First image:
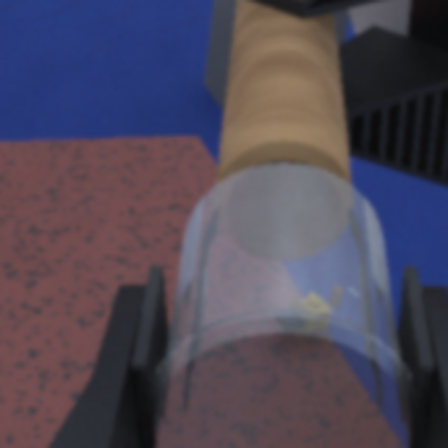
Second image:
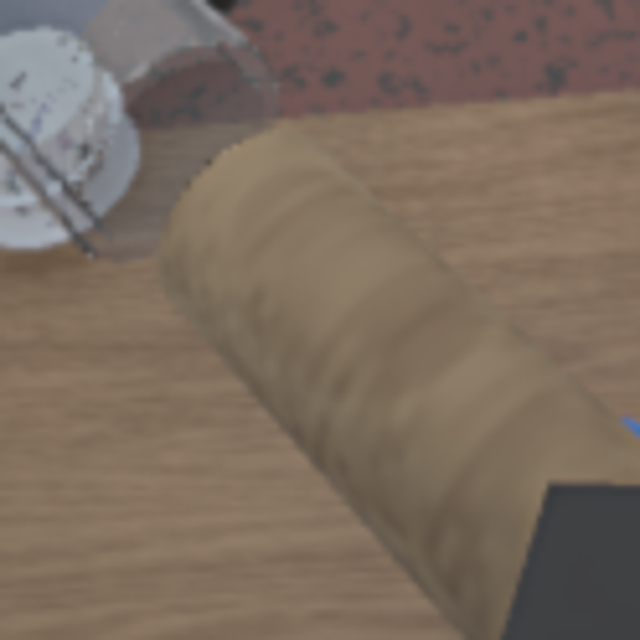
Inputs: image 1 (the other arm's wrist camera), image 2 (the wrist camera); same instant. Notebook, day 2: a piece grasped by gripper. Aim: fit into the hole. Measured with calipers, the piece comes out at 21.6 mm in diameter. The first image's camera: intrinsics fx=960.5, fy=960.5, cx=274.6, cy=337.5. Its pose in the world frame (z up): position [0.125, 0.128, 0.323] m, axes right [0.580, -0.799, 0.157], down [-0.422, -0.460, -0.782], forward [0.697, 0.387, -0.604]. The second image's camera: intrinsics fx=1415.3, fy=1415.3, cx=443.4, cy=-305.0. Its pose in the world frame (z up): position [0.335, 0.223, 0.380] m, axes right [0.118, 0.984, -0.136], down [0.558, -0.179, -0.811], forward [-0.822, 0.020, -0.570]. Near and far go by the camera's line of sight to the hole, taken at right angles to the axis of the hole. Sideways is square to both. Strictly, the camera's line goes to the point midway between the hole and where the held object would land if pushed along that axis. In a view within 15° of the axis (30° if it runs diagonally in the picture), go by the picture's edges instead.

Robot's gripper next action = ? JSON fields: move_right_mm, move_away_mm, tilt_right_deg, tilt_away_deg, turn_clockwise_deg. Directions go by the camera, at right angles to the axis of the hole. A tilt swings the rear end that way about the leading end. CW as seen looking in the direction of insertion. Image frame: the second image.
{"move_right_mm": 0.0, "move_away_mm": 0.0, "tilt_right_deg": 0, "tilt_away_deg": 0, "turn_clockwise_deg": 0}
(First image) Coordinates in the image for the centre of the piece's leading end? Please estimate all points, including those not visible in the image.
(283, 210)
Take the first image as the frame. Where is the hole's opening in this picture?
(283, 250)
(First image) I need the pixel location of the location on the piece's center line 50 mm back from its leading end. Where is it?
(284, 76)
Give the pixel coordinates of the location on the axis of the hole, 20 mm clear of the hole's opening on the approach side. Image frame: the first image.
(283, 181)
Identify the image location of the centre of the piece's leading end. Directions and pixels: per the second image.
(233, 208)
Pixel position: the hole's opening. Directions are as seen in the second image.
(178, 152)
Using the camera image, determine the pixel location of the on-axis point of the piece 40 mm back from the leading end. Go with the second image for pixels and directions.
(485, 465)
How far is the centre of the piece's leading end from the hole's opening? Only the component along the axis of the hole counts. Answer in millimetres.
11.1 mm
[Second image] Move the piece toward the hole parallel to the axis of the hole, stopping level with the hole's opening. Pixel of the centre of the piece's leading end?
(178, 152)
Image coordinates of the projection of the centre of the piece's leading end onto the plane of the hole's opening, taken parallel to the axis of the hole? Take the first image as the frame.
(283, 250)
